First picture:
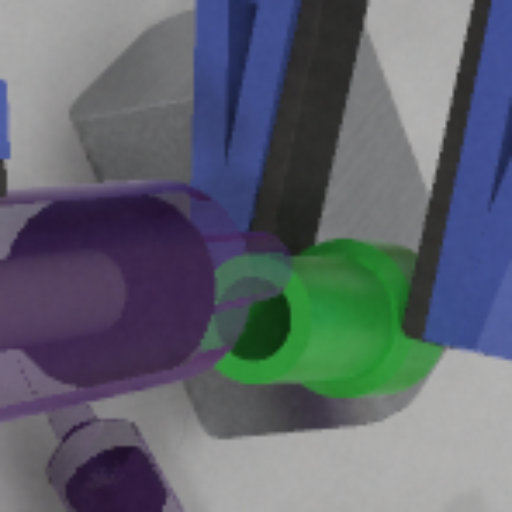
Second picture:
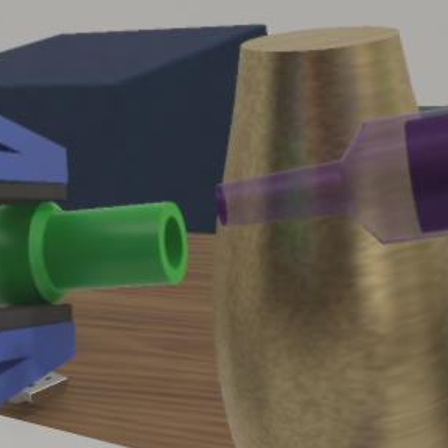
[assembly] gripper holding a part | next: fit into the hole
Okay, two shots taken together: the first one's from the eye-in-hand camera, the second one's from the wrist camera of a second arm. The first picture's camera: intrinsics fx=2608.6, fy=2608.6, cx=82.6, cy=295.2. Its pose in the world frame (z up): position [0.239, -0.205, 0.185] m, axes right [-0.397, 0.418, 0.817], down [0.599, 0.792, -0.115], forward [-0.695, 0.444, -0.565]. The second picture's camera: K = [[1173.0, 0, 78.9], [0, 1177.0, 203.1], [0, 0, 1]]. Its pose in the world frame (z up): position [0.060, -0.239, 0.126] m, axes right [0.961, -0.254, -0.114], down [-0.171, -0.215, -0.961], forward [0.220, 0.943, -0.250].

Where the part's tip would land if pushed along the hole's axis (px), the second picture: (157, 211)
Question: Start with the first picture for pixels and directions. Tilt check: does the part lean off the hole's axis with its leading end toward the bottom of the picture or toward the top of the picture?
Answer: Up
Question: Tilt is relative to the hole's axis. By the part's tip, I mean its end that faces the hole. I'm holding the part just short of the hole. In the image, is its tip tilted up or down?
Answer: Up
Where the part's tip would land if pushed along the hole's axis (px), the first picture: (307, 267)
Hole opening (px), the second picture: (173, 242)
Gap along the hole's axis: 8 mm
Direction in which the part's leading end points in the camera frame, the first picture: [0.46, -0.07, 0.89]
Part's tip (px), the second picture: (221, 205)
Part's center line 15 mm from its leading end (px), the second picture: (356, 185)
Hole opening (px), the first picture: (253, 318)
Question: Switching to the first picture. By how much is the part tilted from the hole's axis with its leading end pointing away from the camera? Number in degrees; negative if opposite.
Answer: 3
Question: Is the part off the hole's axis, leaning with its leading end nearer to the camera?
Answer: No
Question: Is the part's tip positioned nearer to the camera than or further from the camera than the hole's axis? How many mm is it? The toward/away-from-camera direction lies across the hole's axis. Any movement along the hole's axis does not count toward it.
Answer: Nearer, 4 mm
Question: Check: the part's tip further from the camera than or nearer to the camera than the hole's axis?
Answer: Nearer
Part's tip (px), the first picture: (261, 265)
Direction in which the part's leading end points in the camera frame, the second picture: [-0.93, 0.14, 0.34]
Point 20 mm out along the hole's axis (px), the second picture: (342, 229)
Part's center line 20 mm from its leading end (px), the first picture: (137, 284)
